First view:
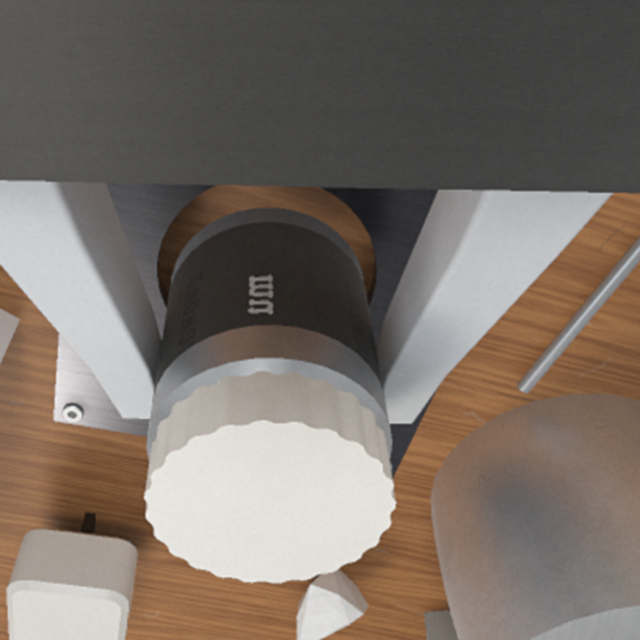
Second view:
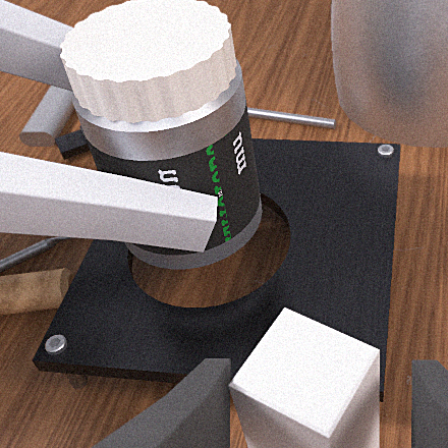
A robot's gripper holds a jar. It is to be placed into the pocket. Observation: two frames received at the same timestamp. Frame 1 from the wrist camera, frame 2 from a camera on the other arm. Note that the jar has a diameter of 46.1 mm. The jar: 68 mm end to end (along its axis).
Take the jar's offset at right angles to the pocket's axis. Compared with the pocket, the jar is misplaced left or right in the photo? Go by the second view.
Left
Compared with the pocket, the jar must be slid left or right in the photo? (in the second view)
Right
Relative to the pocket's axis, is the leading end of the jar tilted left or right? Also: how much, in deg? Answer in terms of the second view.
Left, 1°
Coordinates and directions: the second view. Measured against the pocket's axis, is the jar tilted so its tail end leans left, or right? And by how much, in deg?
Right, 1°
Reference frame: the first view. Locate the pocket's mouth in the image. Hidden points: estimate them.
(266, 279)
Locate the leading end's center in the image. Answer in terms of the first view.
(267, 290)
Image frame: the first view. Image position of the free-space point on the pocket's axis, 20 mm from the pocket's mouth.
(265, 324)
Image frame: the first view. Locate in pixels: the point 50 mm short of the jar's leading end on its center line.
(269, 436)
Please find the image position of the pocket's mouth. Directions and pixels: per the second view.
(209, 240)
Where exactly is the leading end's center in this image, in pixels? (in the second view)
(193, 220)
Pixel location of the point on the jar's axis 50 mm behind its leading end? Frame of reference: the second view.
(161, 94)
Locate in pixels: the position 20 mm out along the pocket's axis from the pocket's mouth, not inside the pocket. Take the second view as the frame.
(198, 199)
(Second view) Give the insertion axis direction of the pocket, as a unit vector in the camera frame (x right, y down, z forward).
[0.06, 0.71, 0.70]
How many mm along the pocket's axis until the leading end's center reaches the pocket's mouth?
10.5 mm
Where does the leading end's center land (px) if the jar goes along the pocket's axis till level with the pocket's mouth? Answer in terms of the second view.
(199, 241)
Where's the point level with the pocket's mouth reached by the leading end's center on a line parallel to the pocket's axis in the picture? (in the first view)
(268, 267)
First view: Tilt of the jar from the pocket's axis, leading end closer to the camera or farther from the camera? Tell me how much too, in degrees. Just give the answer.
Closer, 1°
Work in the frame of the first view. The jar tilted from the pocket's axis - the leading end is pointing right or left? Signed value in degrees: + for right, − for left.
-1
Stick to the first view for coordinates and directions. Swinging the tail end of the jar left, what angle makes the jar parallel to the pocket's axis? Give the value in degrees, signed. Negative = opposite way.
1
